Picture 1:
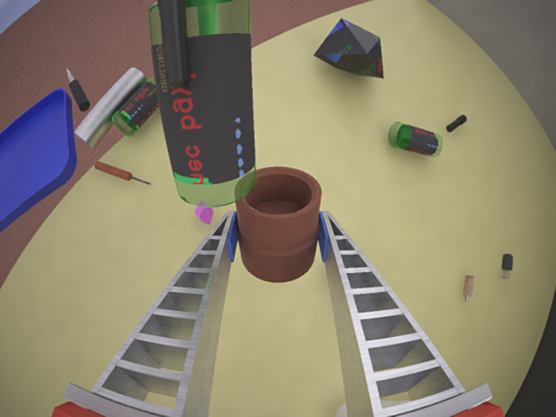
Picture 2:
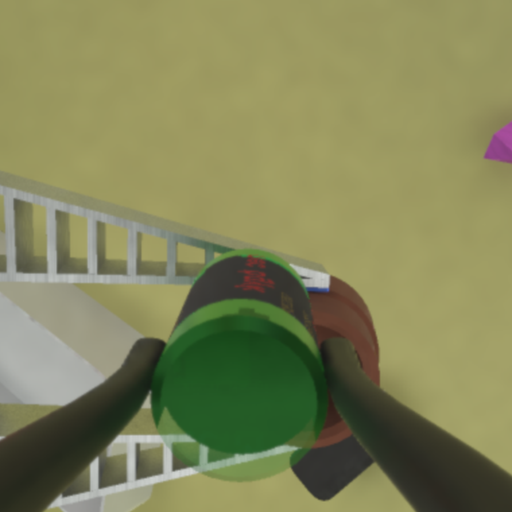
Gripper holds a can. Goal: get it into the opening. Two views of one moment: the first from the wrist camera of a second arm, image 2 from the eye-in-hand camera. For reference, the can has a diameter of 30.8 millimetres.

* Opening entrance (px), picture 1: (278, 188)
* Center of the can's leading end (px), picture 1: (217, 186)
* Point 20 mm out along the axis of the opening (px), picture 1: (278, 149)
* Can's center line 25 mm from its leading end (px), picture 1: (208, 124)
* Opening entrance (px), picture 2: (306, 381)
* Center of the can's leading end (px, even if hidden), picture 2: (248, 307)
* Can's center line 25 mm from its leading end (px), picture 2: (246, 334)
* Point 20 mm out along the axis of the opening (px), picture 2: (306, 408)
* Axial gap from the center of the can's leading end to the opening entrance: 13 mm
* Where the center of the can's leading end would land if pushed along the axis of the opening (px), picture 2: (252, 295)
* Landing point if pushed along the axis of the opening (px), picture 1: (221, 211)

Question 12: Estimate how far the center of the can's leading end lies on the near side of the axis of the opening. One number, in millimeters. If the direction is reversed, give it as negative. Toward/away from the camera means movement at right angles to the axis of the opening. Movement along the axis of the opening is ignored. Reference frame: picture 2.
22

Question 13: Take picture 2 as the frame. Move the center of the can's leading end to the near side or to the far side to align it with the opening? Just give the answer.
Far side

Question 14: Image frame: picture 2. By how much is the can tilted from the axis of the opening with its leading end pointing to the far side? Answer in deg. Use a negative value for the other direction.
0

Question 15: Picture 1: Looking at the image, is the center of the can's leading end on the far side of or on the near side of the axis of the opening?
Near side
